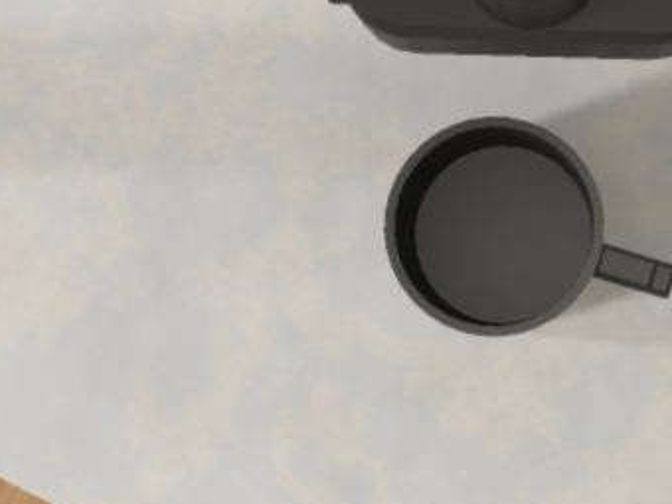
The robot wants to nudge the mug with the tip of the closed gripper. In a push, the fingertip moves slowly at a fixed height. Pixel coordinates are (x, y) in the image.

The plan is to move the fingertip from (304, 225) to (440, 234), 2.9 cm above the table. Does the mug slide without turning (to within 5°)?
Yes.
